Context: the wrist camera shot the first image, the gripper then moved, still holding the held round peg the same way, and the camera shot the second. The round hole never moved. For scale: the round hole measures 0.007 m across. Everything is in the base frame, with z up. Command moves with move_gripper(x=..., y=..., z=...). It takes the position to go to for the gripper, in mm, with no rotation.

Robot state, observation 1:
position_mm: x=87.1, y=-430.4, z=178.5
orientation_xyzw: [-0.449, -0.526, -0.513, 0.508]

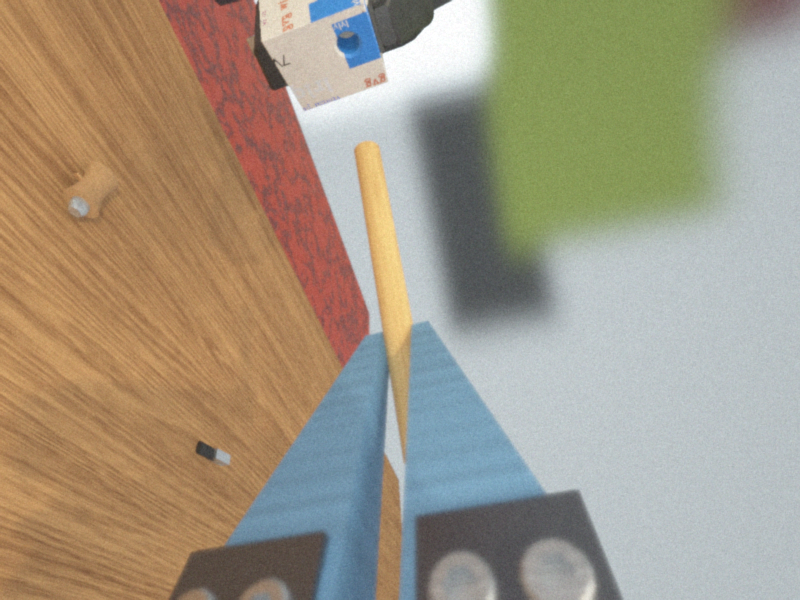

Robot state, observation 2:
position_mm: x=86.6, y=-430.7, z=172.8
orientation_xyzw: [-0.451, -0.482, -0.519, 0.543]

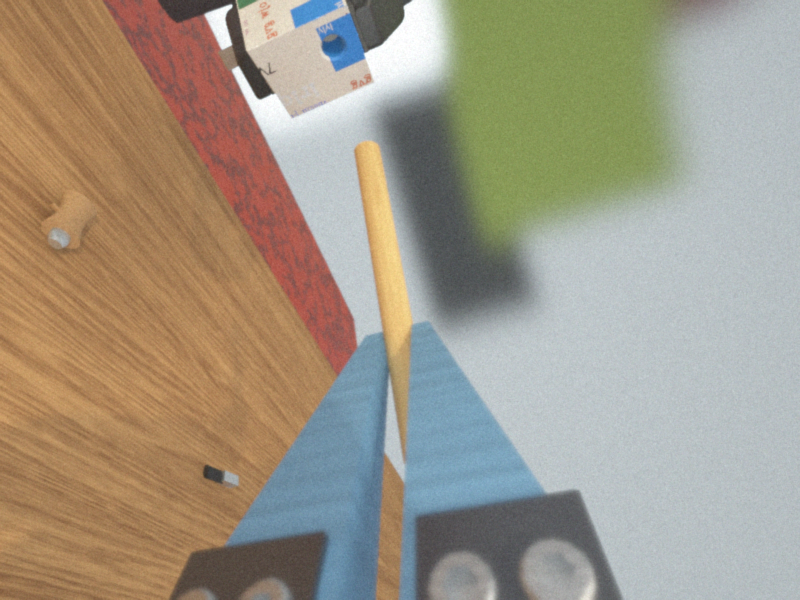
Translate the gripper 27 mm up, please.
move_gripper(x=86.6, y=-430.7, z=199.8)
